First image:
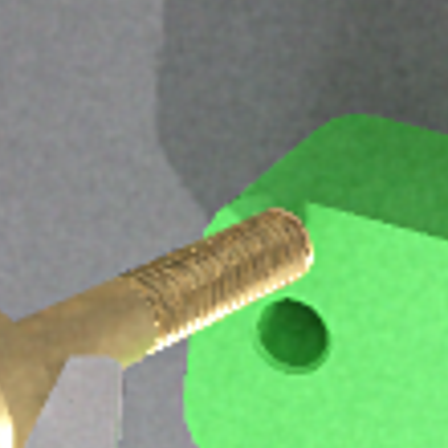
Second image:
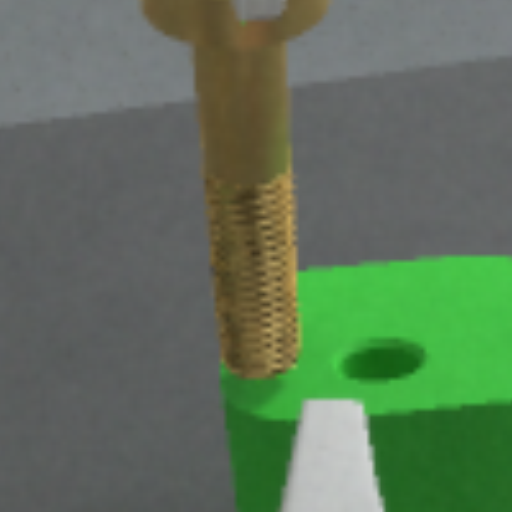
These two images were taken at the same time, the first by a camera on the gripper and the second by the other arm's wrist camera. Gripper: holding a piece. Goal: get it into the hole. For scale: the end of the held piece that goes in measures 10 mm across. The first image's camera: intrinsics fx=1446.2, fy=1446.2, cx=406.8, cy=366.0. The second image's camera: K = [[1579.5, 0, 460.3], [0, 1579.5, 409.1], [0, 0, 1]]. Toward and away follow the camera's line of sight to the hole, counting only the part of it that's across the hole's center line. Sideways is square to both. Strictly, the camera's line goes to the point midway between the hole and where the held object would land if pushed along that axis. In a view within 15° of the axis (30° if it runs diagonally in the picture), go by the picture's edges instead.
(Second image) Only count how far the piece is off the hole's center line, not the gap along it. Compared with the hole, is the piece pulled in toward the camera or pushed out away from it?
Pulled in
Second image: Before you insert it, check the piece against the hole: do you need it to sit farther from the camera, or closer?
Farther
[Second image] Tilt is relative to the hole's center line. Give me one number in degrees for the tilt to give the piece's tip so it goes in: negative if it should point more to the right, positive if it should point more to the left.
-3°
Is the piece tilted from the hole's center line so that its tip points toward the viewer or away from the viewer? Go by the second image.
Away
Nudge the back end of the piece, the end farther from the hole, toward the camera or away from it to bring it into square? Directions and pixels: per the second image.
Away from it
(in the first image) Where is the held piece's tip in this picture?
x=285, y=243
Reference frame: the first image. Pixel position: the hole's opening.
x=289, y=335
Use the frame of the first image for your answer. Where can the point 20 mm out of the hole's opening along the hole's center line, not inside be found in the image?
x=233, y=400
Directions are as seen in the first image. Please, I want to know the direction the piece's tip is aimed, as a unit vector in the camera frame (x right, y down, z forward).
[0.56, -0.36, 0.75]
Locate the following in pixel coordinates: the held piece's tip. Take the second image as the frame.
x=260, y=354
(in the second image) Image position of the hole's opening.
x=379, y=359
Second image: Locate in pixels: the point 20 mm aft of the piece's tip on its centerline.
x=251, y=227
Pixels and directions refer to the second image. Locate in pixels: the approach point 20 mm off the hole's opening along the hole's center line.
x=368, y=209
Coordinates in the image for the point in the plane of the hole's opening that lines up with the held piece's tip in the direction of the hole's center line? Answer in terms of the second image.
x=262, y=376
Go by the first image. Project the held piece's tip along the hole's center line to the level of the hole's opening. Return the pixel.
x=293, y=235
